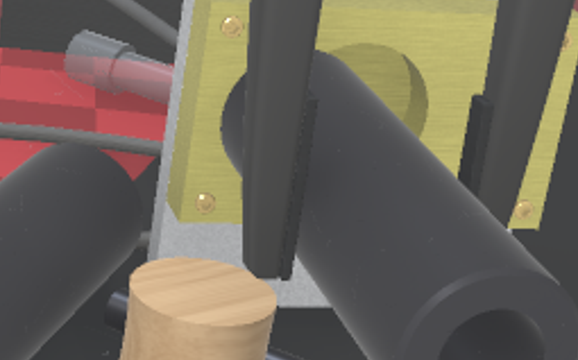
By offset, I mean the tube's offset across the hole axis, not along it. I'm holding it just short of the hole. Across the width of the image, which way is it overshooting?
To the left.
